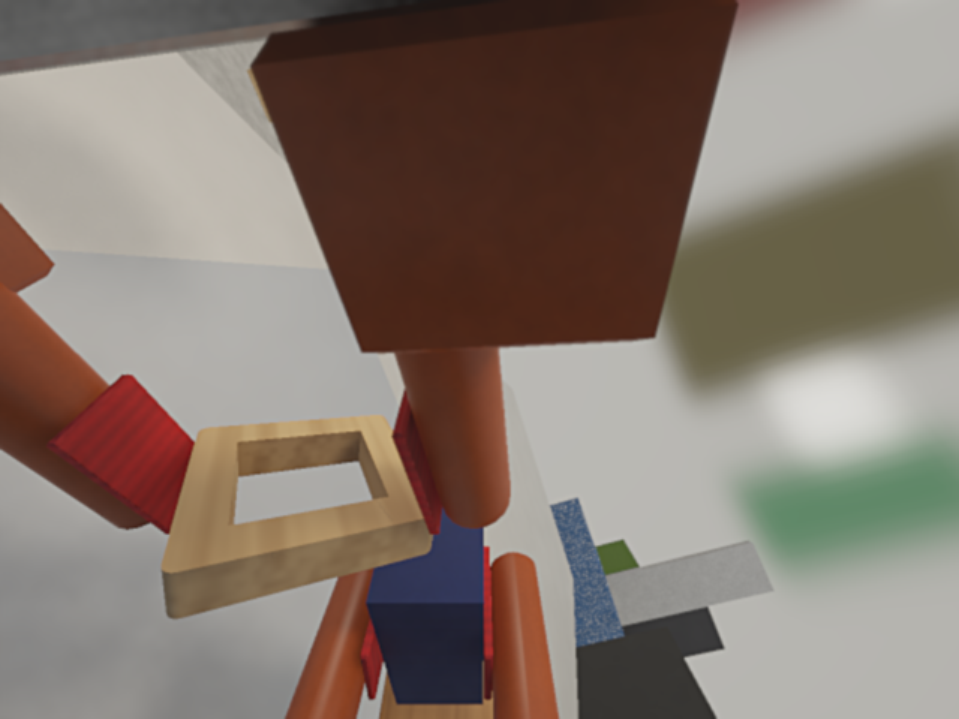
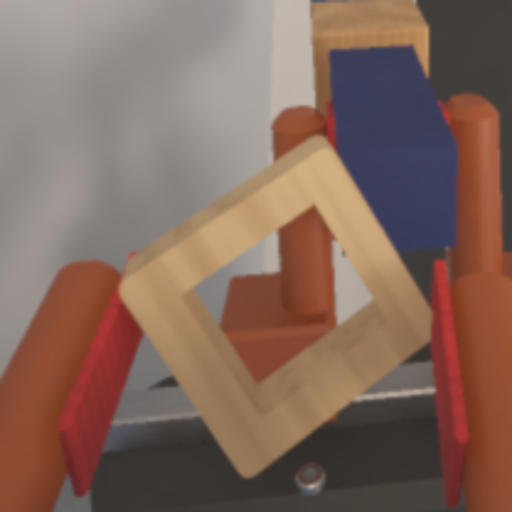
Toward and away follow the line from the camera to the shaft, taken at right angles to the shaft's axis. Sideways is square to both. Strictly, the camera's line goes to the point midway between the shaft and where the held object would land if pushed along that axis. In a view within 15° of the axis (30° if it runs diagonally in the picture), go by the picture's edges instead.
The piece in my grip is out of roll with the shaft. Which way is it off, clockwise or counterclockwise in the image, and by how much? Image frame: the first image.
Counterclockwise, by 27°.
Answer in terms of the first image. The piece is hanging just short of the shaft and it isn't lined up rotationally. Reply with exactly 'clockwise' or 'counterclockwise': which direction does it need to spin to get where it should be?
clockwise
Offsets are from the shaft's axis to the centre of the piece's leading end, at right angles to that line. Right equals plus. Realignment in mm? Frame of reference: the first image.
18 mm
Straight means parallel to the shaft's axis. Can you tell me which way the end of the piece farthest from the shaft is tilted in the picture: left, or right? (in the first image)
Right
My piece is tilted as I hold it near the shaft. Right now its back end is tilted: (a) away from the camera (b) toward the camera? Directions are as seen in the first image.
a
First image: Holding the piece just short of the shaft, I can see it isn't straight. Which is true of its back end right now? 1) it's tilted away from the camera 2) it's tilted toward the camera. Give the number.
1
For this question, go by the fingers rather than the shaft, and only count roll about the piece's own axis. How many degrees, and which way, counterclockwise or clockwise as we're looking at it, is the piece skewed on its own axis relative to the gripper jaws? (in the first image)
32 degrees counterclockwise
